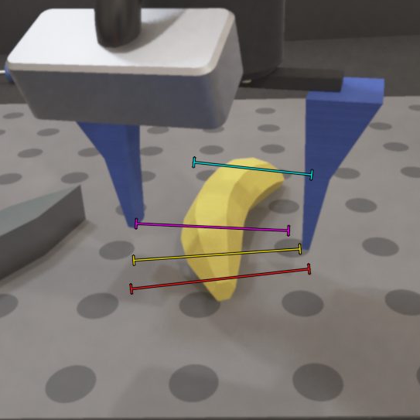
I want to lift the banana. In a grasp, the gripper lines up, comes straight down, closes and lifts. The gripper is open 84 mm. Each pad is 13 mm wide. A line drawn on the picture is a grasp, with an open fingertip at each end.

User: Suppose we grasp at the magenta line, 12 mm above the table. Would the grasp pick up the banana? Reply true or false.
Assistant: true
